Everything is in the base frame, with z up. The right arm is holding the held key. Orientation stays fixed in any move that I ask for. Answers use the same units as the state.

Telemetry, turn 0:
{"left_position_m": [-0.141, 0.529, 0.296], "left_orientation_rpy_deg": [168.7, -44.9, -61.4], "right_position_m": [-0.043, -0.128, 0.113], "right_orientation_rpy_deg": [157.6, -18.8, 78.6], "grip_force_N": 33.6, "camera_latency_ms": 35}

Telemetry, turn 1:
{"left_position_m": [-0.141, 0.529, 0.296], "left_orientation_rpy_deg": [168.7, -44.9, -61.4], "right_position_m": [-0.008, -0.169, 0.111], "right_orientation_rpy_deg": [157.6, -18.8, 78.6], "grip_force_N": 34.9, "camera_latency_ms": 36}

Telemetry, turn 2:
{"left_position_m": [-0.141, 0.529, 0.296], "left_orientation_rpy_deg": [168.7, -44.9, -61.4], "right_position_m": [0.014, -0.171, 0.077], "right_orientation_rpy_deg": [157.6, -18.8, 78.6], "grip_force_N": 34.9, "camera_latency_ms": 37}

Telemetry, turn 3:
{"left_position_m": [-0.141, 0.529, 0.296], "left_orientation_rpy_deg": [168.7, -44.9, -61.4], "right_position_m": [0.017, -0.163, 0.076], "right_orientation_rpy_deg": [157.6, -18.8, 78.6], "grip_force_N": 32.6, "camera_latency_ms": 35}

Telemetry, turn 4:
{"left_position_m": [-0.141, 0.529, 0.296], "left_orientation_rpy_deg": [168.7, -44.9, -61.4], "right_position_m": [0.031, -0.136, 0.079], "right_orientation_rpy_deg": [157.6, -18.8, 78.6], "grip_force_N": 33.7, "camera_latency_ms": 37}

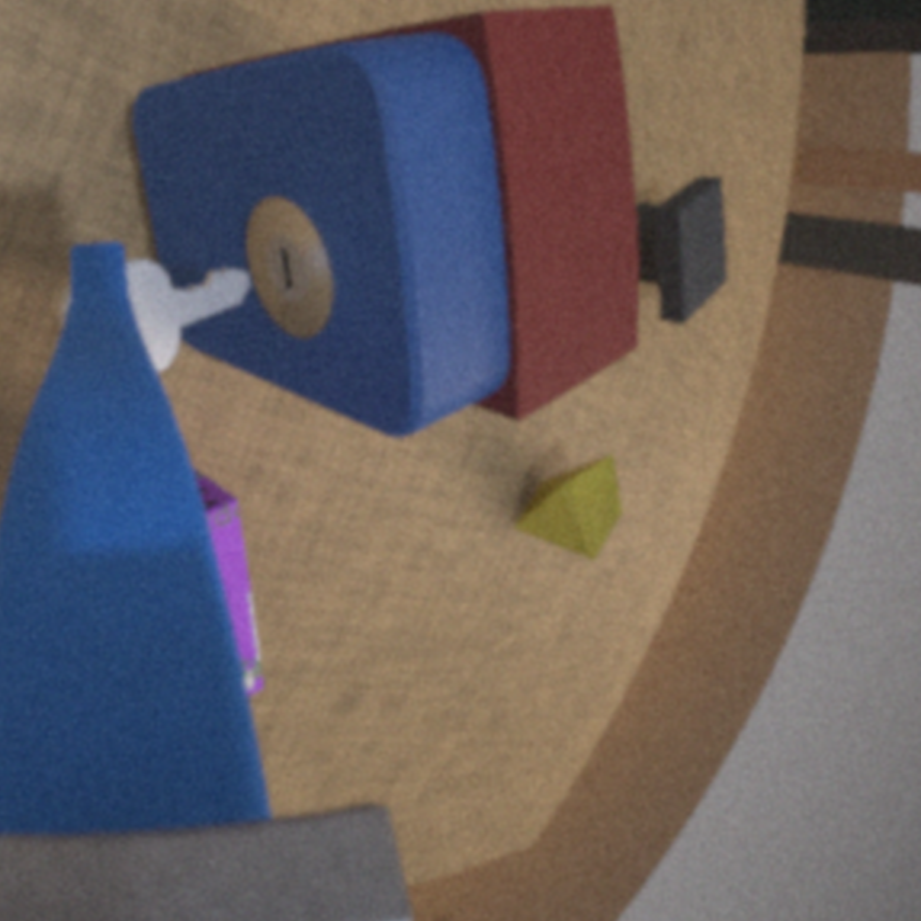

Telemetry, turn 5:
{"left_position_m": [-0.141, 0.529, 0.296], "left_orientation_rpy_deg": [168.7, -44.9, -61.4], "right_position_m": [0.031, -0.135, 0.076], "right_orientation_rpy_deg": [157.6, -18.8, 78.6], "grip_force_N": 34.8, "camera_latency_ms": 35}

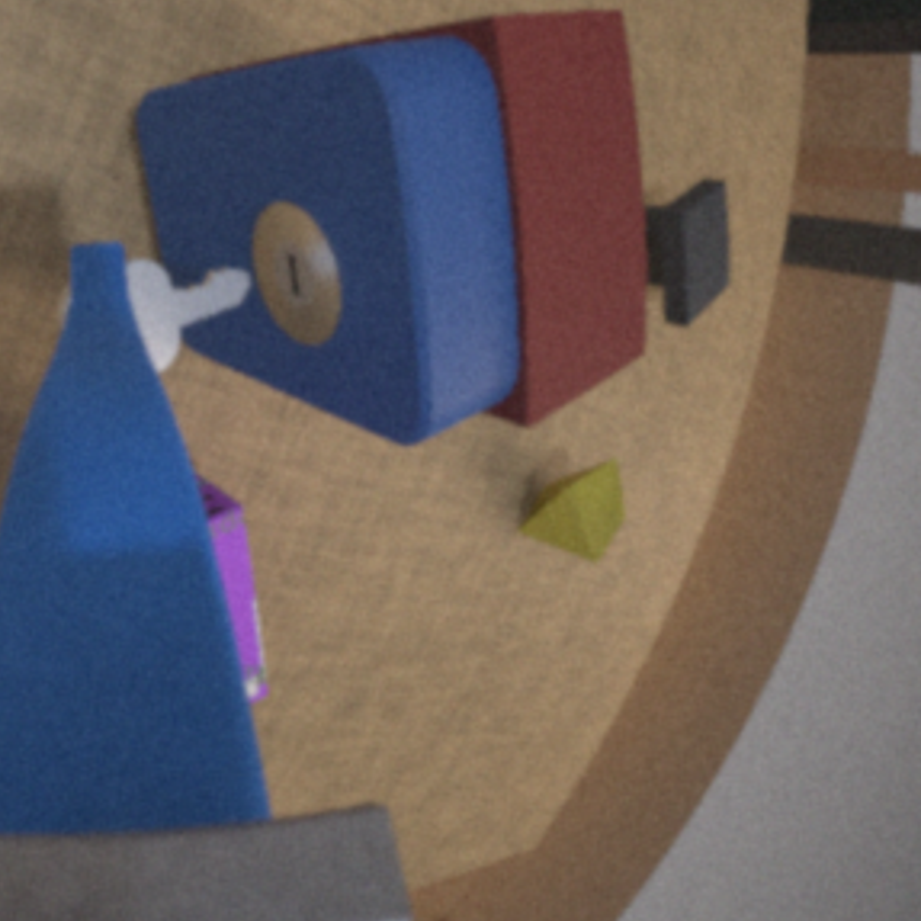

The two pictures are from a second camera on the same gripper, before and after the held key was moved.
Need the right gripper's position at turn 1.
[-0.008, -0.169, 0.111]
